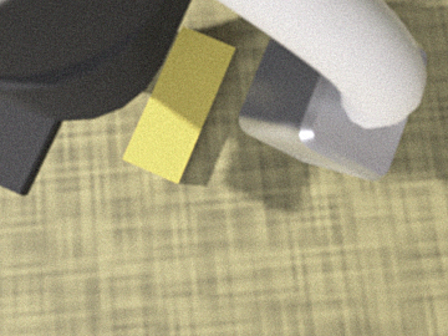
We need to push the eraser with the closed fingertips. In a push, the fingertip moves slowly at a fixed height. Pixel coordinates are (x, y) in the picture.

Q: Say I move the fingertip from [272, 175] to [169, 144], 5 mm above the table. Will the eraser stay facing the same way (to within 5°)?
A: No.

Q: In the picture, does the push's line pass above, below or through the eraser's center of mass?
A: Below it

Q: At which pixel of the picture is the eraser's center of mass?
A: [180, 104]
